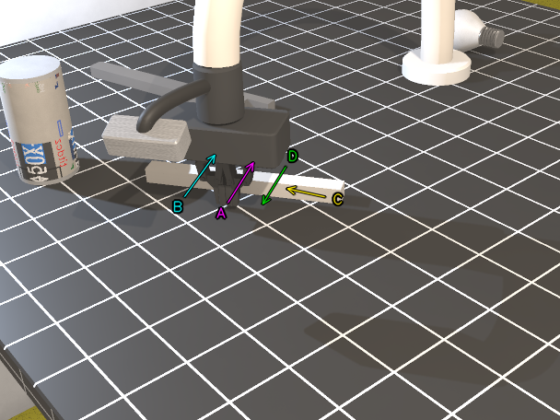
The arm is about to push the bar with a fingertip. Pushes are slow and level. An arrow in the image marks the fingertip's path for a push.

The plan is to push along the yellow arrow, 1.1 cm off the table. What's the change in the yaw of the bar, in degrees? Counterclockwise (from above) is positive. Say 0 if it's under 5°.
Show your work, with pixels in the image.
The push goes from (324, 196) to (287, 188).
In the image, it goes mostly left.
The center of mass is at (242, 181).
The push's line passes through the center of mass.
Pushing left, through the center of mass, slides it with almost no turn.
Answer: 0
